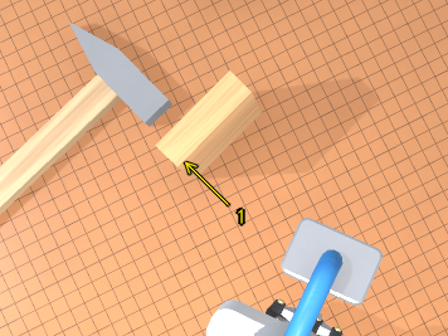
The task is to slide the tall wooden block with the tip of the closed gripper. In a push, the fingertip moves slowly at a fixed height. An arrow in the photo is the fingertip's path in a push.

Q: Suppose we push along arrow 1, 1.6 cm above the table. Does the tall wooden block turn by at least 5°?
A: Yes.
